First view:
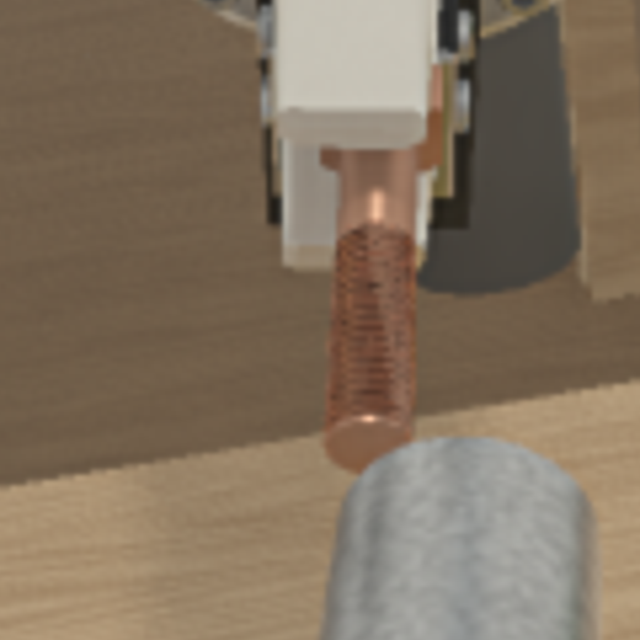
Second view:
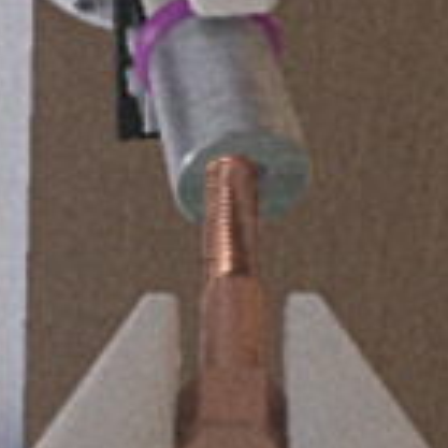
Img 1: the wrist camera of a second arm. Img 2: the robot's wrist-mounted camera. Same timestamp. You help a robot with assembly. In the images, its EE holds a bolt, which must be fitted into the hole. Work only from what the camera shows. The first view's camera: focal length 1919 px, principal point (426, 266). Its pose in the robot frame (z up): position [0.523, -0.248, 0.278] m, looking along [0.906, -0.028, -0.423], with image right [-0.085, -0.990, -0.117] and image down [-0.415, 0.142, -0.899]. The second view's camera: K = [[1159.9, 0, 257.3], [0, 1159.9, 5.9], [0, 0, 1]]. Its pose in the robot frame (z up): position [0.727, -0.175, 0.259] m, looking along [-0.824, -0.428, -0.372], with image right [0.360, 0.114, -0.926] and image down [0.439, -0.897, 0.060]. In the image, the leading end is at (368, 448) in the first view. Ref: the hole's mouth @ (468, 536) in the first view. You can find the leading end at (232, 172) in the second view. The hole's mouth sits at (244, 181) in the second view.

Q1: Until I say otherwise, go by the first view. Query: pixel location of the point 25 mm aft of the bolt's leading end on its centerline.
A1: (378, 186)

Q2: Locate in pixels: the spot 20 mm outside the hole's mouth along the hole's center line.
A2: (483, 349)

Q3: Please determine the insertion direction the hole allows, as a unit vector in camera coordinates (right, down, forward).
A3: [-0.07, 0.55, -0.83]

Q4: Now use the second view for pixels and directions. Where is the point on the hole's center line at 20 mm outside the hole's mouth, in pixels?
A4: (282, 318)

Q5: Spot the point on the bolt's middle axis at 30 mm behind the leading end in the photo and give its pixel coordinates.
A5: (231, 399)

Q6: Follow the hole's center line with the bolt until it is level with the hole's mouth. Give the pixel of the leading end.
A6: (224, 141)

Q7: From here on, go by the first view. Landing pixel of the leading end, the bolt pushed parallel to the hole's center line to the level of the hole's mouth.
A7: (360, 499)

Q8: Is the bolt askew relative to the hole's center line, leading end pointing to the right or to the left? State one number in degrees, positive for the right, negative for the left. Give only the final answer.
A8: 5

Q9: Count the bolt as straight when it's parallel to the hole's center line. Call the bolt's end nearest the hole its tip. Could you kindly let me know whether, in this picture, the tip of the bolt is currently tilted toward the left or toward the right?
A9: The tip is tilted toward the right.

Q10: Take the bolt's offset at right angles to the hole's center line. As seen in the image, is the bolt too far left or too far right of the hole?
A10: Too far left

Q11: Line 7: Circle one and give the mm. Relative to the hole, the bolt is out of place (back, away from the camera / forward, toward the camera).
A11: Forward, toward the camera, 2 mm

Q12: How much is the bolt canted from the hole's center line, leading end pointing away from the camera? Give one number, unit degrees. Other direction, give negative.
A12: 11

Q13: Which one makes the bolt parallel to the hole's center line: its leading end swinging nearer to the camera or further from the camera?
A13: Nearer
